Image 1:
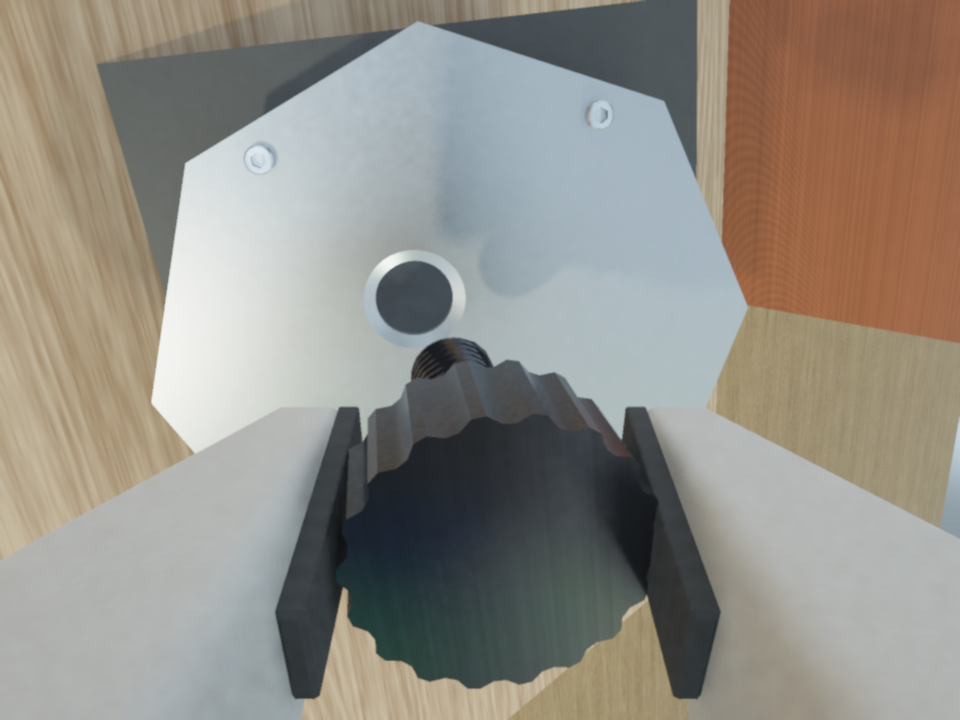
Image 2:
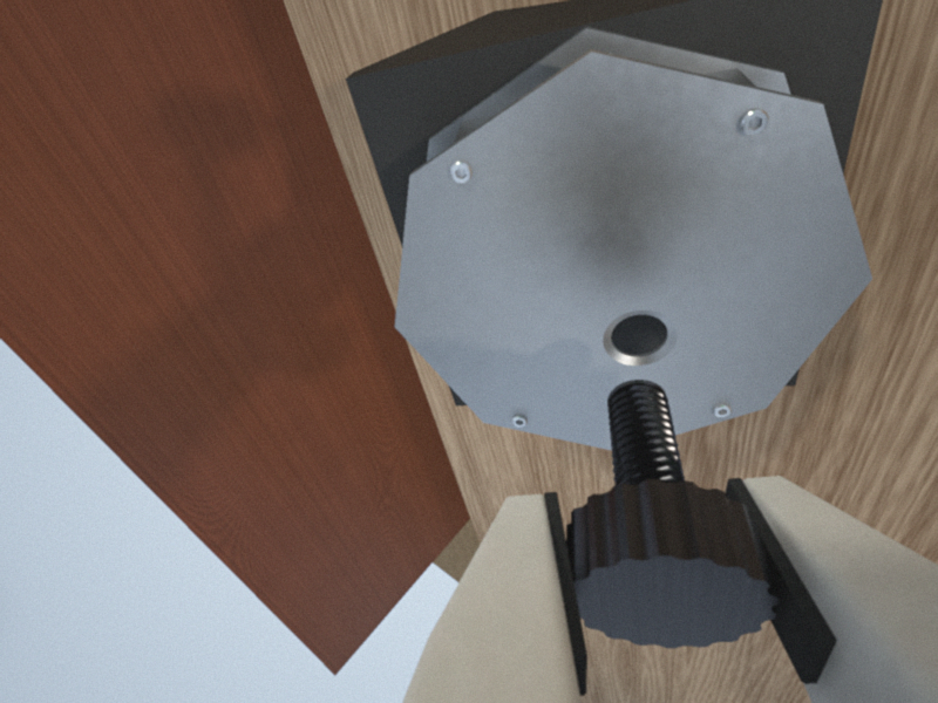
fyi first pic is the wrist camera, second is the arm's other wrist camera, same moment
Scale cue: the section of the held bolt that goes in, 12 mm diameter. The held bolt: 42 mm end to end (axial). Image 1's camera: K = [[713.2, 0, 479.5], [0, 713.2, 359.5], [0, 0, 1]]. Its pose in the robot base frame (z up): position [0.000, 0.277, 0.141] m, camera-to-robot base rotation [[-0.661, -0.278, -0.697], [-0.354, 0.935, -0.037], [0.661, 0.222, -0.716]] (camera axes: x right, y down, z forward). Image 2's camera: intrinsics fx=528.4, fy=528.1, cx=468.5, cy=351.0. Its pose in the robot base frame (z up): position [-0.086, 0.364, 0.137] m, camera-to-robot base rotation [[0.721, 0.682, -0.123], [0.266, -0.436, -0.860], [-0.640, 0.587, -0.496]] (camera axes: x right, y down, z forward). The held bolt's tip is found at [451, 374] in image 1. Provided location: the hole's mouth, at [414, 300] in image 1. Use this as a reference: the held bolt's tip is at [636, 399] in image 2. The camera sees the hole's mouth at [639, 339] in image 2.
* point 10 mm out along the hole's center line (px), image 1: [418, 319]
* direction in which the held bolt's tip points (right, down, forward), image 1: [-0.15, -0.37, 0.92]
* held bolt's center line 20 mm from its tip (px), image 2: [648, 480]
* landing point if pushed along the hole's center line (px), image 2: [625, 326]
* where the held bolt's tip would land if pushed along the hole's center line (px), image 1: [436, 320]

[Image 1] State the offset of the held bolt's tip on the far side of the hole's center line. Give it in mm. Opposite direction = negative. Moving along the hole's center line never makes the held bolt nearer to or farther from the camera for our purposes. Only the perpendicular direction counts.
4.4

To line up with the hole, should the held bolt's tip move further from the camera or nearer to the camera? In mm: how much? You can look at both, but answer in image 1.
4.4 mm nearer

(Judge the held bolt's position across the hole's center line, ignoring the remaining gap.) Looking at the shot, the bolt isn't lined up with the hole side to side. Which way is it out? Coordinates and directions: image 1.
Right

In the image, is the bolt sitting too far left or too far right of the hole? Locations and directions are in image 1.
Right

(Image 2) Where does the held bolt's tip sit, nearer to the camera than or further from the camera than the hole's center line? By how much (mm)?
4.4 mm nearer

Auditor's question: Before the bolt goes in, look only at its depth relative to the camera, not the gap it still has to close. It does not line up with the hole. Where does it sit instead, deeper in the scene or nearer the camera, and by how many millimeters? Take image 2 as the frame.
Nearer the camera, 4.4 mm
